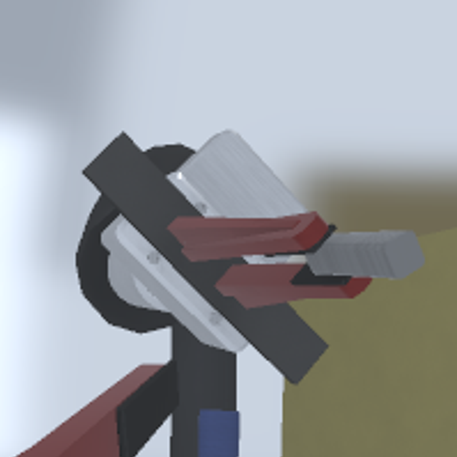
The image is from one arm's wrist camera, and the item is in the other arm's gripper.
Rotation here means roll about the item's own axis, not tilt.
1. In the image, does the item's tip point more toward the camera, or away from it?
toward
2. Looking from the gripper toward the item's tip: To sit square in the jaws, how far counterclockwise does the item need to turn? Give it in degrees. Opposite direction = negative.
-19
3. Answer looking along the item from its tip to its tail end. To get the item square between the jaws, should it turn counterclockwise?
yes
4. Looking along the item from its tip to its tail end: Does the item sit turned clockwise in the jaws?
yes
